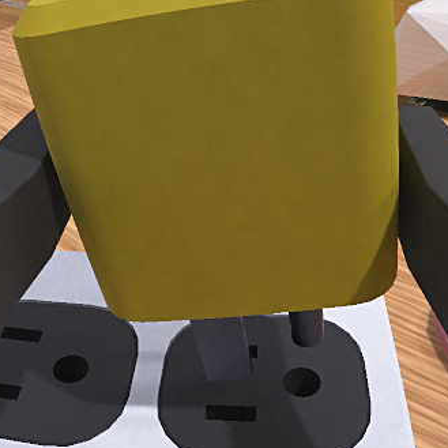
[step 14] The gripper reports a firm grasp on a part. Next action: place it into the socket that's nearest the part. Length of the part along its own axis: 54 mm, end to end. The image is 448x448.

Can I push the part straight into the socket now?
No. Tilt the part's top 9.1 degrees right, pivoting on its leading end. Then guide it straight in.
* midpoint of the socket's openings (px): (264, 381)
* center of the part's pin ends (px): (268, 341)
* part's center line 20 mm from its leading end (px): (249, 234)
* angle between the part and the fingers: 90.2 degrees
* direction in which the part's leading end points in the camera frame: [0.16, 0.86, 0.49]
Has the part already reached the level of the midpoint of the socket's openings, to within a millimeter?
no
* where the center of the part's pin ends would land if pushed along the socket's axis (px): (264, 381)
